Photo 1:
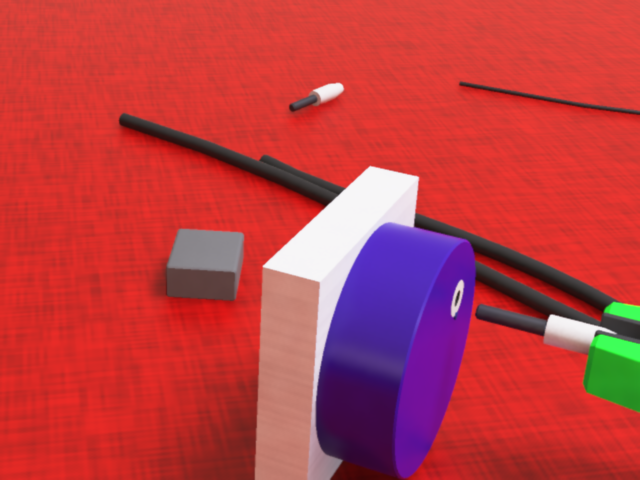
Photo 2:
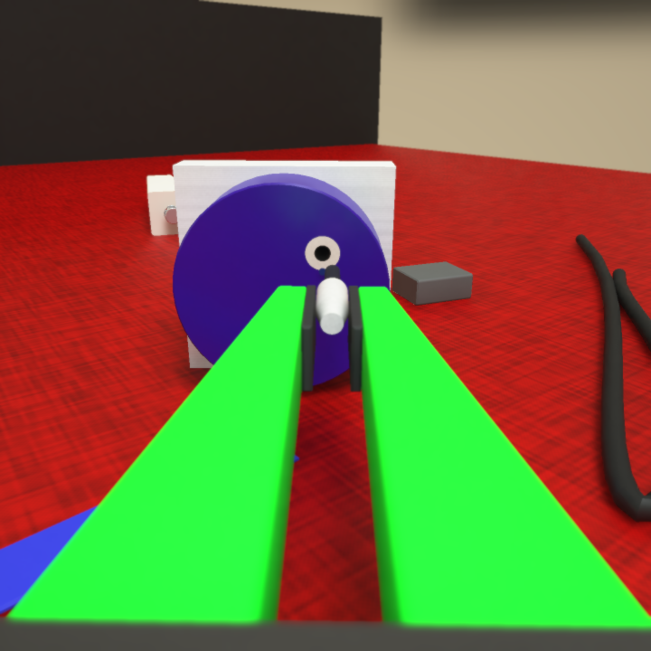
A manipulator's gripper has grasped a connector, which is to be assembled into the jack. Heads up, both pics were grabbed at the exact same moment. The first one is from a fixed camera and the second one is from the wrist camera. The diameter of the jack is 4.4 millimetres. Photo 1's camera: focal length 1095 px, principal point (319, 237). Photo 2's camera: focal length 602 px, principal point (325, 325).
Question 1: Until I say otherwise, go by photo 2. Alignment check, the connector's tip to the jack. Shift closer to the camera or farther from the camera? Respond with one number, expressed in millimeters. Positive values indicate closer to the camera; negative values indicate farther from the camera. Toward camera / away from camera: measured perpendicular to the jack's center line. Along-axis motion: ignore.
3.5
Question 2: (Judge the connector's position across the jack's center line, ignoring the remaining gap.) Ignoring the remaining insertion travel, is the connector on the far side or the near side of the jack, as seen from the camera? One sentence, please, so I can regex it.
It is on the far side.
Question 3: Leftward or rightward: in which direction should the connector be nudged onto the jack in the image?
Leftward
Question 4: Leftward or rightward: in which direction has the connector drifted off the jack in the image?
Rightward
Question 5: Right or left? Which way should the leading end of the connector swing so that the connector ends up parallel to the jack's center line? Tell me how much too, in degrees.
0 degrees
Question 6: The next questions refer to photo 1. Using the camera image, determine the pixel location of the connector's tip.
(476, 310)
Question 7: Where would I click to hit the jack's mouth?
(457, 298)
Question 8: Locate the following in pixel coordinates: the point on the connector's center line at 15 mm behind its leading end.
(535, 326)
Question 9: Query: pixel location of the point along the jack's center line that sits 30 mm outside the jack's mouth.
(577, 329)
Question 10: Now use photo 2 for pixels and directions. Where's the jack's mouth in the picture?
(322, 253)
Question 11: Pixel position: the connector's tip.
(332, 271)
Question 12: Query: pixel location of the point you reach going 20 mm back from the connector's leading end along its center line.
(332, 295)
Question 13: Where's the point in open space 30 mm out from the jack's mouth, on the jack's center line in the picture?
(320, 287)
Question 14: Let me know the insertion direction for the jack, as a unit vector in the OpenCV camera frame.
[0.01, -0.36, 0.93]
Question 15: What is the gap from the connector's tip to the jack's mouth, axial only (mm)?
4.7
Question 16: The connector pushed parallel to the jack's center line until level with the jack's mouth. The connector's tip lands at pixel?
(332, 266)
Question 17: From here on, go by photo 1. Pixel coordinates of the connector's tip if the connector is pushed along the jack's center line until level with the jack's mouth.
(458, 306)
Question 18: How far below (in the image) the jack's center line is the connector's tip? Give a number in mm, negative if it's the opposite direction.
1.8
